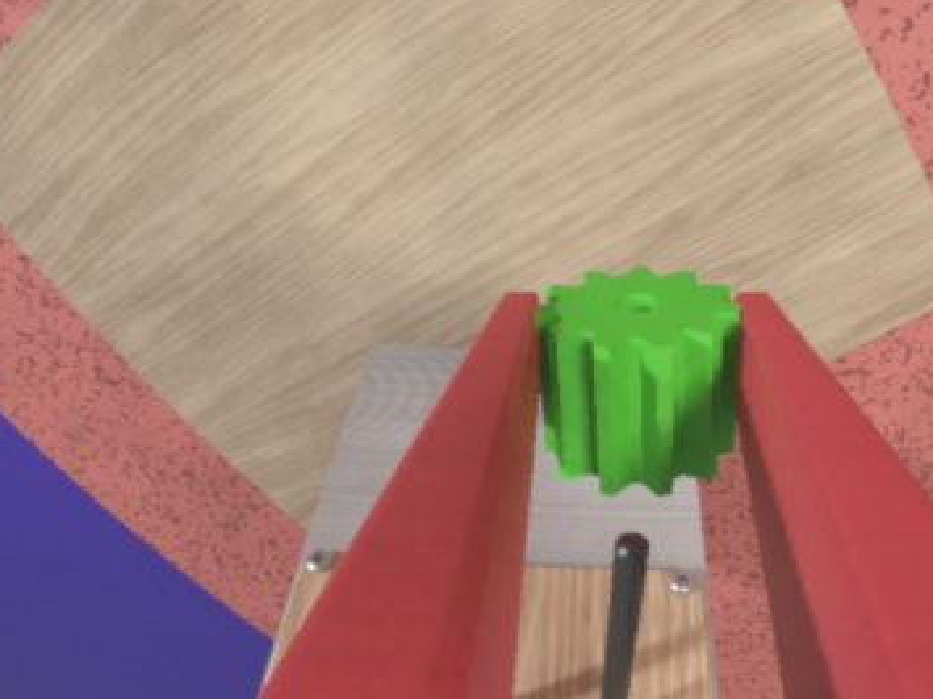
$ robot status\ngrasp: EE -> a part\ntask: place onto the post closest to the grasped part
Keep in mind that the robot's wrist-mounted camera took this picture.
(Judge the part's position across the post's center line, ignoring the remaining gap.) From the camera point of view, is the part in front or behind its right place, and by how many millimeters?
In front, 4 mm
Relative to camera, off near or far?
Near
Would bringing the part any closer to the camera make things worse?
Yes
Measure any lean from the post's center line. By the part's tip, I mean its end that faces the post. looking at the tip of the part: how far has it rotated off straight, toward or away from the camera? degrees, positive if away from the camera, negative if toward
-10°
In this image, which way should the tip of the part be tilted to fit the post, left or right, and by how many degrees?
Left, 6 degrees
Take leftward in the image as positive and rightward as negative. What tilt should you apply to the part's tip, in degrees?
6°
